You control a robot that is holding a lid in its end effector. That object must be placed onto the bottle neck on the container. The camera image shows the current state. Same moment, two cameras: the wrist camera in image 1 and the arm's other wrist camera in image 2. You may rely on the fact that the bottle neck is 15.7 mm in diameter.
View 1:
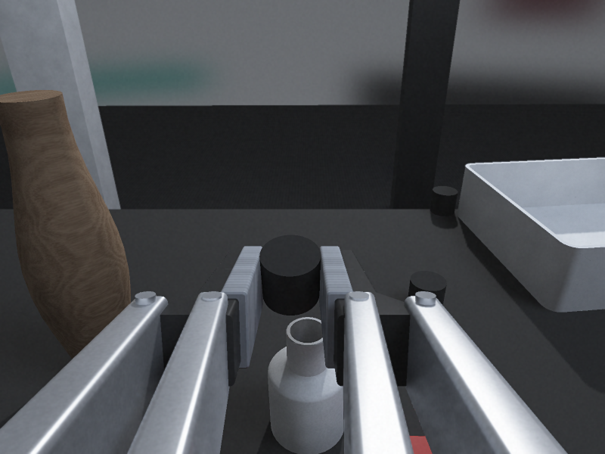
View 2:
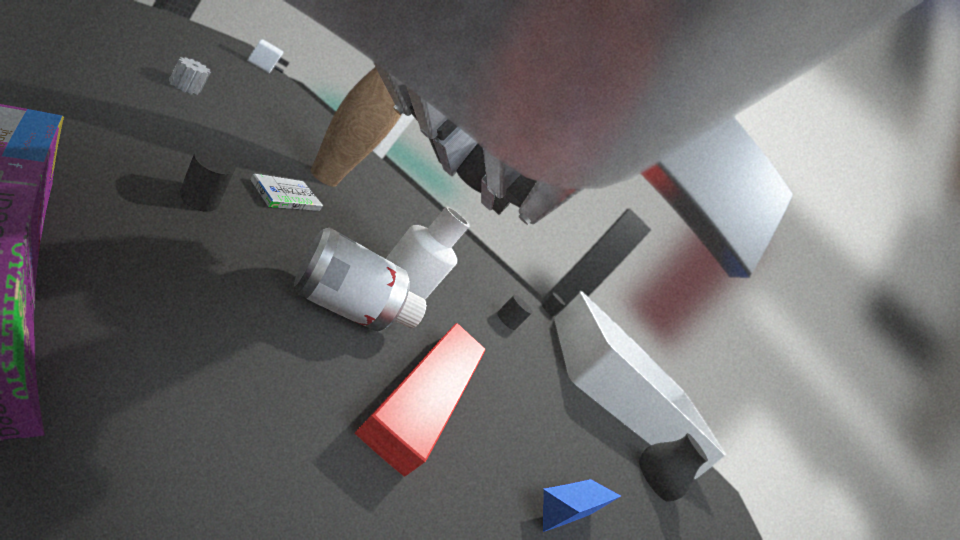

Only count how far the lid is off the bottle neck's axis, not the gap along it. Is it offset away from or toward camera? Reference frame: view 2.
Toward
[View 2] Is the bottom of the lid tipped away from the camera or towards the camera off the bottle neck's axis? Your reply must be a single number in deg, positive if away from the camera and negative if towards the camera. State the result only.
+11.0
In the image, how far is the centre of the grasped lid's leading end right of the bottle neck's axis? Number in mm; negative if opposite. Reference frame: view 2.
-5.9
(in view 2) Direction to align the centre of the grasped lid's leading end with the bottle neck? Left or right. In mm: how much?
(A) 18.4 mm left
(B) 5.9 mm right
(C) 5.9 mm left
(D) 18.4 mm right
B
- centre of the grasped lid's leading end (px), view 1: (291, 293)
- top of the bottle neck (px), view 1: (307, 330)
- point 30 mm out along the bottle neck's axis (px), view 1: (307, 260)
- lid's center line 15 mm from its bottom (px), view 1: (290, 261)
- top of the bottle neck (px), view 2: (458, 216)
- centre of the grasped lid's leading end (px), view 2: (472, 181)
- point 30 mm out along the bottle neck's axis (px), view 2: (497, 171)
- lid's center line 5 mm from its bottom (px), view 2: (478, 174)
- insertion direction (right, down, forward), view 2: [-0.65, 0.71, 0.26]
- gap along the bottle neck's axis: 18.0 mm
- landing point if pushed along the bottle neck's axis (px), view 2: (448, 209)
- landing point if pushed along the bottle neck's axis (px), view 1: (292, 334)
